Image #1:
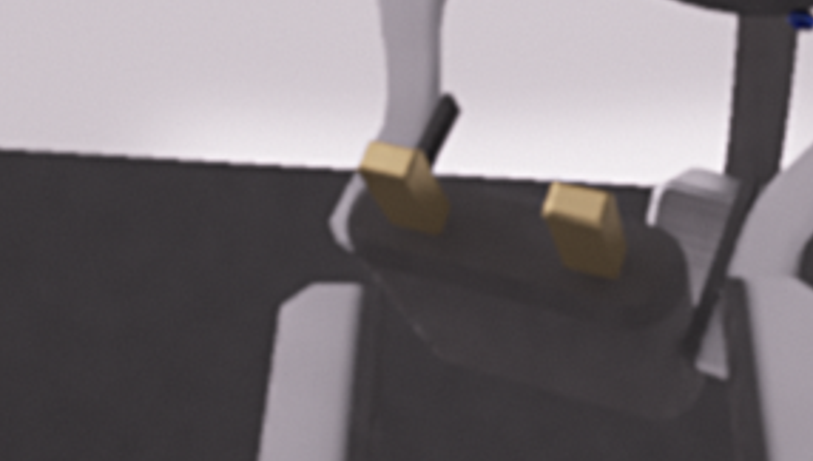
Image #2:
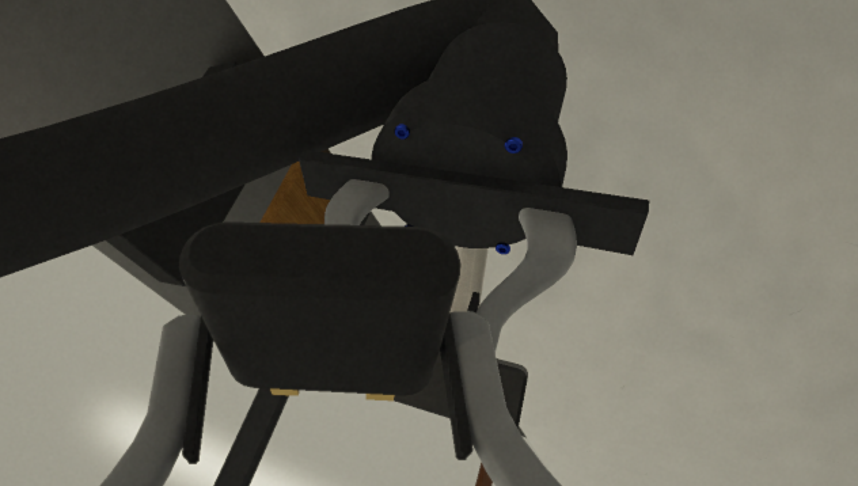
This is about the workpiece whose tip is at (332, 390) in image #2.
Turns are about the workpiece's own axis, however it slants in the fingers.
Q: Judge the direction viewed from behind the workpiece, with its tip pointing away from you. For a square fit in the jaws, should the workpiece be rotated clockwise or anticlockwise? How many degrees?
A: Anticlockwise, 5 degrees

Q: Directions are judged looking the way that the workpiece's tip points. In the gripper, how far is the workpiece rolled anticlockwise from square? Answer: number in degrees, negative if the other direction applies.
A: -5

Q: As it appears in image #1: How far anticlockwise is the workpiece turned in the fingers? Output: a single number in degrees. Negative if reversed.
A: 5

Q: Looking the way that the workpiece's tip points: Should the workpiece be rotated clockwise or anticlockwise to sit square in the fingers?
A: Anticlockwise
